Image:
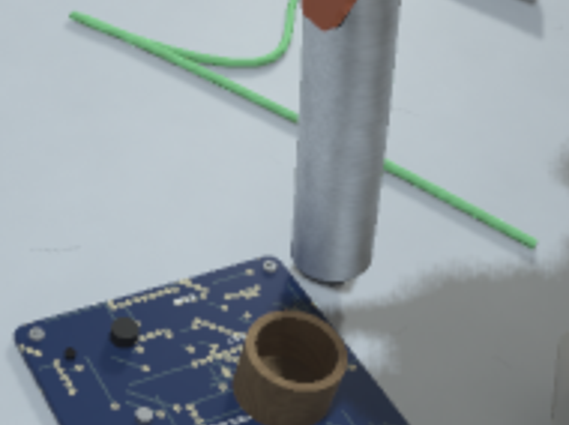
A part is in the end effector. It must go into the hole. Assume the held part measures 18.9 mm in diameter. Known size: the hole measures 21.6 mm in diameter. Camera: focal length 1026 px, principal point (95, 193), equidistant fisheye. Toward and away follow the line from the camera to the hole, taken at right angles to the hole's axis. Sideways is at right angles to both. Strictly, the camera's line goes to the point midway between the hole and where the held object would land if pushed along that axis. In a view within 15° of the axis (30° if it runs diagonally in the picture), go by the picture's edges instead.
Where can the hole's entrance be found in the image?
(297, 349)

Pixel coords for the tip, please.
(331, 253)

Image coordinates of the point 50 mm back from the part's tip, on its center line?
(347, 64)

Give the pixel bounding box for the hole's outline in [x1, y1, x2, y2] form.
[255, 317, 338, 383]

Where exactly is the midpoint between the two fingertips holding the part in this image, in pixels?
(354, 0)

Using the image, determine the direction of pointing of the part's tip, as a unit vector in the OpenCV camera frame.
[0.07, 0.79, 0.61]

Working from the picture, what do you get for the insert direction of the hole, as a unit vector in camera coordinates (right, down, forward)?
[-0.10, 0.75, 0.65]

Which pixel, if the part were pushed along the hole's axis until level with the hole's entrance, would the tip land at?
(298, 345)

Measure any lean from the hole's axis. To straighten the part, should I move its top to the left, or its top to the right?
Top to the right

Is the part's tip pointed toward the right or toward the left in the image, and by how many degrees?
Toward the right, 11°

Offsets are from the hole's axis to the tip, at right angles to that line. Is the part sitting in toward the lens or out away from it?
out

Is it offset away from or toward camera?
Away
